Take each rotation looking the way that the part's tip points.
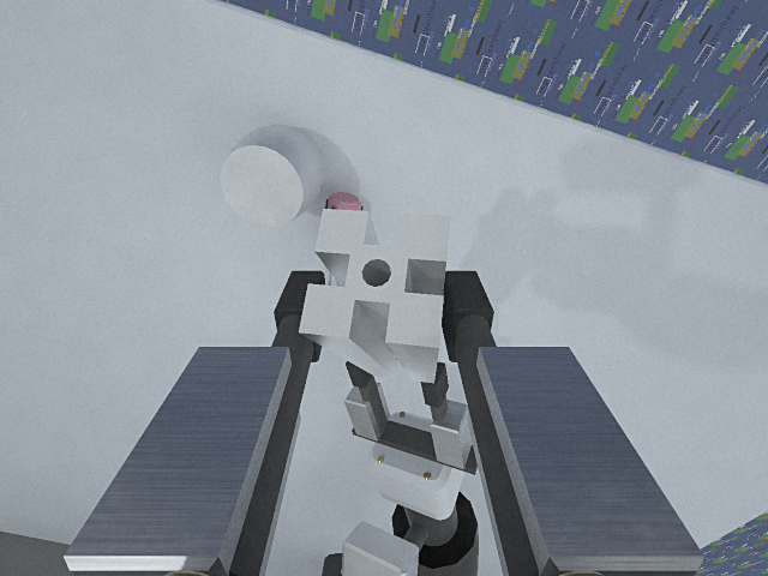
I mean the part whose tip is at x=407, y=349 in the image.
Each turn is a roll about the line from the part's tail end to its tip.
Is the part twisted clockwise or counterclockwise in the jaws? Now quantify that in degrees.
clockwise, 7°
